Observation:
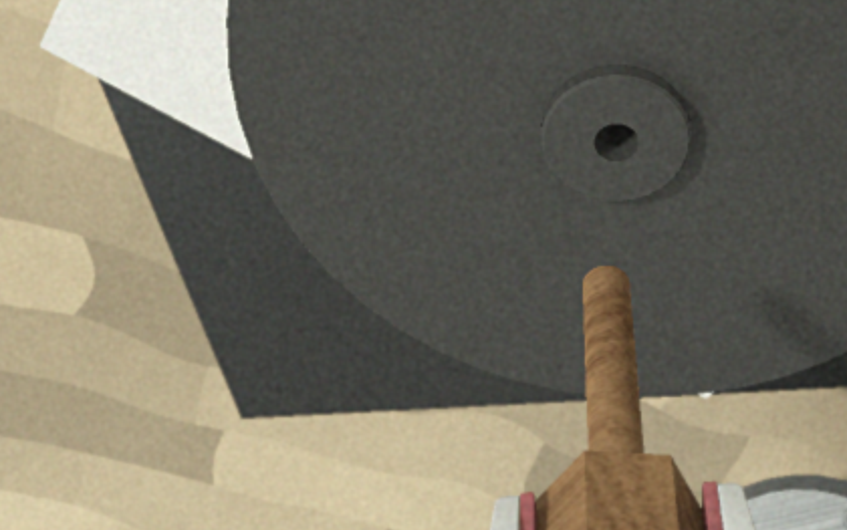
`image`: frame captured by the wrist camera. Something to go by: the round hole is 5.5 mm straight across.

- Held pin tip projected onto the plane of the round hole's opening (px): [606, 174]
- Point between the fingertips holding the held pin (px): [619, 507]
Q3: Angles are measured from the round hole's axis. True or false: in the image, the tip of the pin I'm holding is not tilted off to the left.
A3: False
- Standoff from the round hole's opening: 0.0210 m
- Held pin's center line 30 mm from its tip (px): [617, 480]
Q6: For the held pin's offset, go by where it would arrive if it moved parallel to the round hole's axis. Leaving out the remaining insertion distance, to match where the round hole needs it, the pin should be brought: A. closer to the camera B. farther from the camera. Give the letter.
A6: A
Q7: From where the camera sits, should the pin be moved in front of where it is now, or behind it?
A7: in front
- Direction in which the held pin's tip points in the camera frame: [-0.04, -0.62, 0.79]
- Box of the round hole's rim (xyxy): [594, 123, 638, 161]
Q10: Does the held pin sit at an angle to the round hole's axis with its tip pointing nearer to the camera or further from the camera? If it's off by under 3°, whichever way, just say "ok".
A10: Further
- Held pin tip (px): [606, 284]
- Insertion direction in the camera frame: [0.00, -0.67, 0.74]
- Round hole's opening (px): [616, 142]
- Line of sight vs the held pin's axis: 36°
